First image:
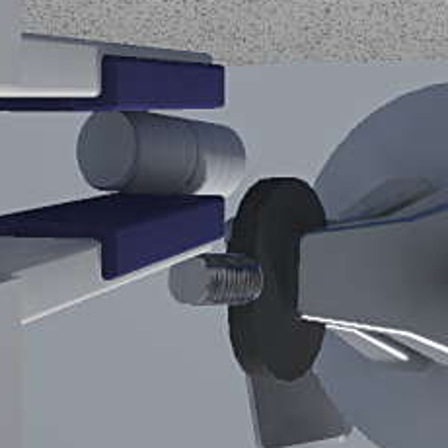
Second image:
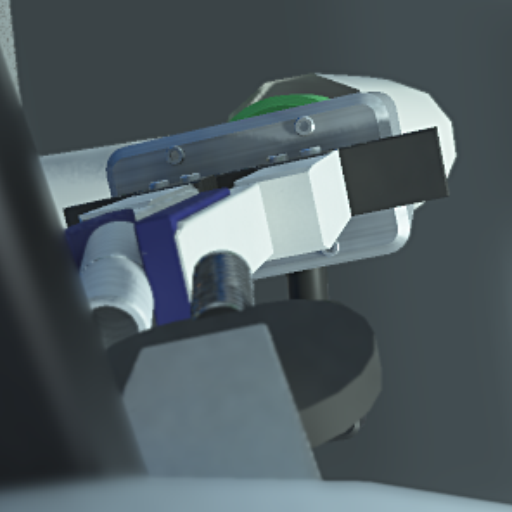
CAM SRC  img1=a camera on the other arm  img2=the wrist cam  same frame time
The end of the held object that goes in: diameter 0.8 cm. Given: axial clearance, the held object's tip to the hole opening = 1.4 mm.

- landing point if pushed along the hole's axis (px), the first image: (181, 279)
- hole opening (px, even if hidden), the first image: (216, 162)
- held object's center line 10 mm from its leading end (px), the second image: (222, 312)
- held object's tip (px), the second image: (222, 276)
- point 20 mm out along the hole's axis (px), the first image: (291, 172)
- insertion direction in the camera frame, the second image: [0.00, -0.49, 0.87]
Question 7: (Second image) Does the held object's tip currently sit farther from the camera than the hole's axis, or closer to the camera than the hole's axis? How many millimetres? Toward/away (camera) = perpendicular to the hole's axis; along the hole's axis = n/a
closer, 10.8 mm
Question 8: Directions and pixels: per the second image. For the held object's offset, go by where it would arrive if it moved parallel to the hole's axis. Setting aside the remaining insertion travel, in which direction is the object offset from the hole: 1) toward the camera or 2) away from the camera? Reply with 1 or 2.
1
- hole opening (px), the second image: (108, 332)
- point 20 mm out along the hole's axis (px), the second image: (93, 420)
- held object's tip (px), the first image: (187, 279)
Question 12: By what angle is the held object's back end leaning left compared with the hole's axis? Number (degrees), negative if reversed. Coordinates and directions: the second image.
1
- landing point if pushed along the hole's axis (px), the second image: (222, 271)
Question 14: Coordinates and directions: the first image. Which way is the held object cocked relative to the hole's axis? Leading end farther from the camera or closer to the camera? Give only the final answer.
closer
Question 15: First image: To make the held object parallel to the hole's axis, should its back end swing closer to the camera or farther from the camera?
closer
